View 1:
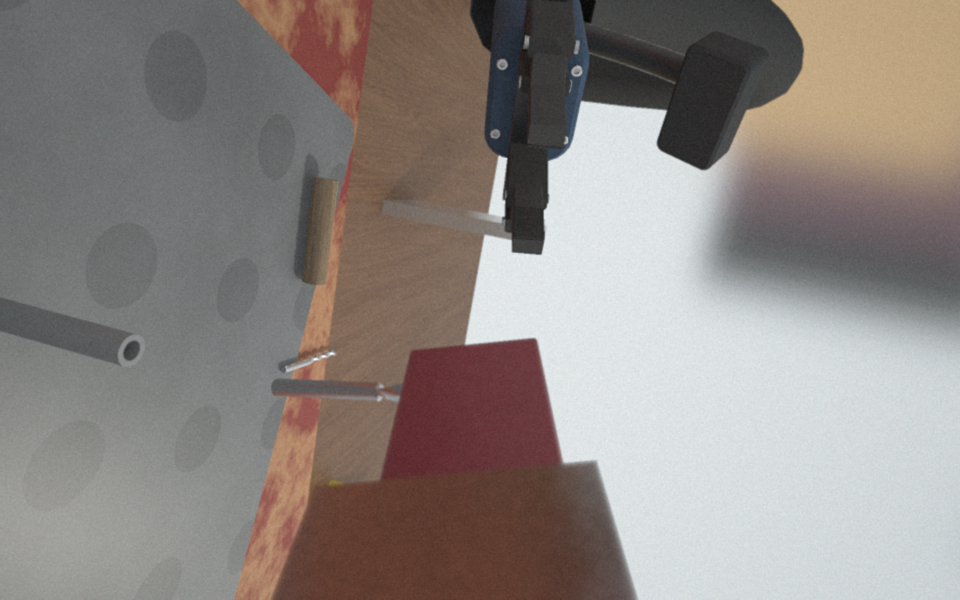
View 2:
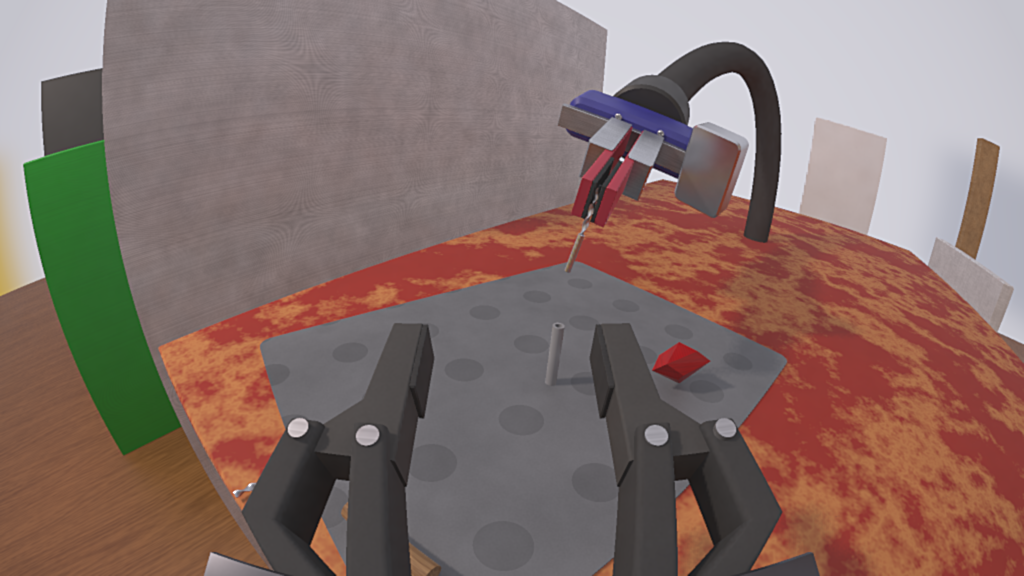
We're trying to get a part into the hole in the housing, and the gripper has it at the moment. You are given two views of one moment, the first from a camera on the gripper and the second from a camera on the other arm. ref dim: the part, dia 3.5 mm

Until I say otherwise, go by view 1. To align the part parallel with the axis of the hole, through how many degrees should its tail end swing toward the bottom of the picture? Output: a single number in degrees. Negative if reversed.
11

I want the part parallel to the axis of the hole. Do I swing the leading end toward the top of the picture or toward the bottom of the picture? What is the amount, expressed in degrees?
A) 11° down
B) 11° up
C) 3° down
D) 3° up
B

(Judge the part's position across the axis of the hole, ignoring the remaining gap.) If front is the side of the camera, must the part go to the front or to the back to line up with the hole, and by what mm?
To the back, 1 mm.

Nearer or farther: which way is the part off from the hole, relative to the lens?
Nearer

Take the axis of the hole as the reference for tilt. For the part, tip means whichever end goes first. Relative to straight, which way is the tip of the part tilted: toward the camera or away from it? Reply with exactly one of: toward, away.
away

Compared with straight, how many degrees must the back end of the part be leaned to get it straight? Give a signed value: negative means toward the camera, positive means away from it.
+8°

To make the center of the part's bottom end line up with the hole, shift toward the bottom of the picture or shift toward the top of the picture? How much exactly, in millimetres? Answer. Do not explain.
1 mm down

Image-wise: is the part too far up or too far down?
Too far up
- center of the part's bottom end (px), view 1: (275, 387)
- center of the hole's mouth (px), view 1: (131, 350)
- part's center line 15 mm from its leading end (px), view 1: (341, 390)
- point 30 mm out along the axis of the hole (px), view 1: (255, 384)
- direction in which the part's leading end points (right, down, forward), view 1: [-0.96, 0.01, 0.28]
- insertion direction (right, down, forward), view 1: [-0.96, -0.21, 0.20]
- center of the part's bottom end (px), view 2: (567, 271)
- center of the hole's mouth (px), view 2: (558, 325)
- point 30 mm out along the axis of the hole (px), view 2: (564, 279)
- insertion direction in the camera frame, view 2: [-0.06, 0.91, 0.41]
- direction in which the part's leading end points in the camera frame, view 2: [-0.28, 0.83, 0.48]
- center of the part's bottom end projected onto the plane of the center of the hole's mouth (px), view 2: (560, 325)
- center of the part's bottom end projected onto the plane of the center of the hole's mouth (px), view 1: (130, 347)

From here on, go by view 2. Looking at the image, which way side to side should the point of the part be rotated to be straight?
Right

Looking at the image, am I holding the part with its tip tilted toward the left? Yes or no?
Yes
